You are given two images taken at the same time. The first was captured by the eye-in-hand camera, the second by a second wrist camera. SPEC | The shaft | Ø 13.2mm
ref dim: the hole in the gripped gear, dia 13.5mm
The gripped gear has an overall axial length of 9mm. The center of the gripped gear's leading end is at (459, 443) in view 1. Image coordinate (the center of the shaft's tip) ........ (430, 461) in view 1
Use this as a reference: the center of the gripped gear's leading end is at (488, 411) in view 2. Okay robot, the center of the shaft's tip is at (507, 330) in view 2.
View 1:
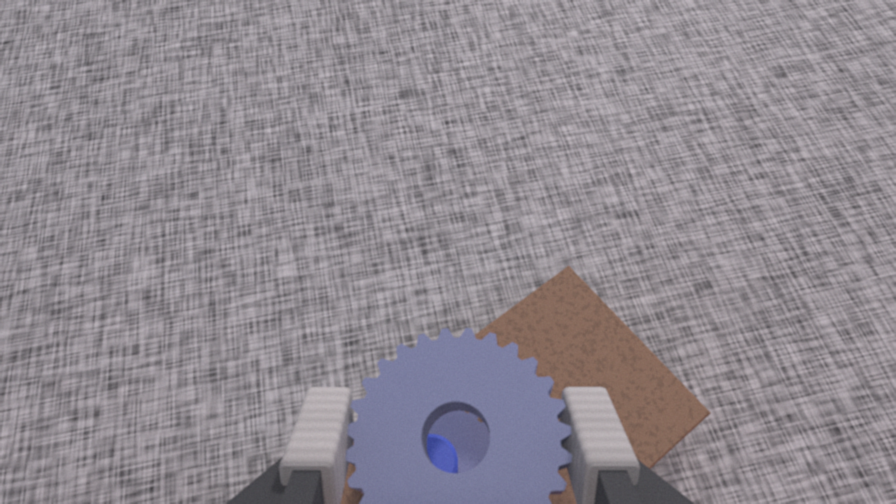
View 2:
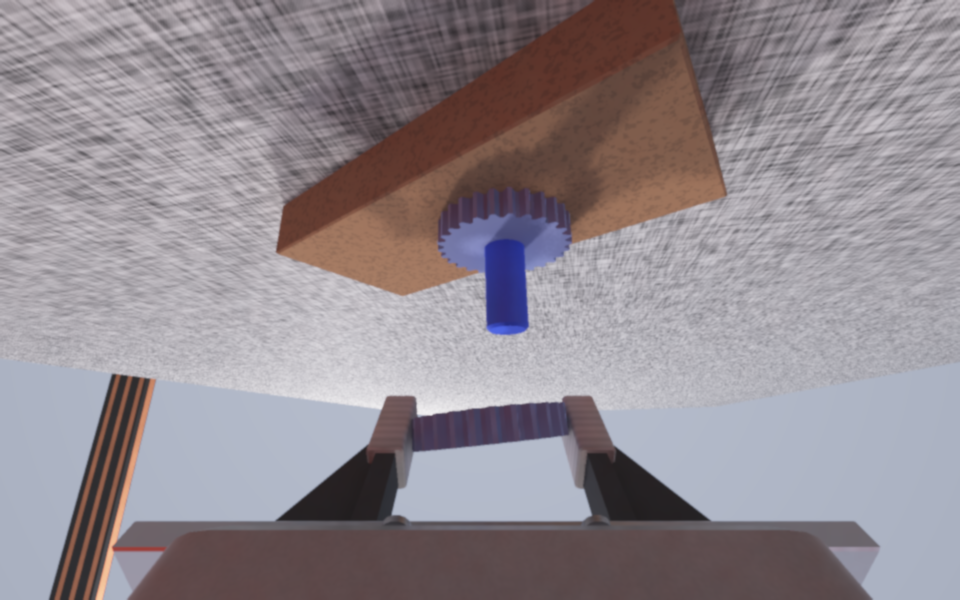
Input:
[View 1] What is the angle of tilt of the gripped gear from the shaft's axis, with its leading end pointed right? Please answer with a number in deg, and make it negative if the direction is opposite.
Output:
5
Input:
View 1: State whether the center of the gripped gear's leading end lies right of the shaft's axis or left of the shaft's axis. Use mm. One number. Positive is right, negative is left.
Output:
7
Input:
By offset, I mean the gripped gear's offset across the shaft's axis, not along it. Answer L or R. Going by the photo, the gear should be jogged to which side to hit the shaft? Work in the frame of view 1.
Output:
L
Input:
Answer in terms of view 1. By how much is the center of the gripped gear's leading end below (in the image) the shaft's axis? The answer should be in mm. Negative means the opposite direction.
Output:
0
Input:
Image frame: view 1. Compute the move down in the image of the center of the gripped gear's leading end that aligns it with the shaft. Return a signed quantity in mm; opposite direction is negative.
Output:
0
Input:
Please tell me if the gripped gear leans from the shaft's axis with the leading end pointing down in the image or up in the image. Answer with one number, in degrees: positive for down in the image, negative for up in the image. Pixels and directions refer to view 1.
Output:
0
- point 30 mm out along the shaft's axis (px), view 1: (425, 439)
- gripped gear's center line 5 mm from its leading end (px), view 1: (457, 439)
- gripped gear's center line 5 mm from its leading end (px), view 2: (489, 429)
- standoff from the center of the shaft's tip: 24 mm
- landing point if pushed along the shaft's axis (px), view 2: (486, 331)
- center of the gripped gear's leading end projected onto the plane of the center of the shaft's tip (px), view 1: (458, 460)
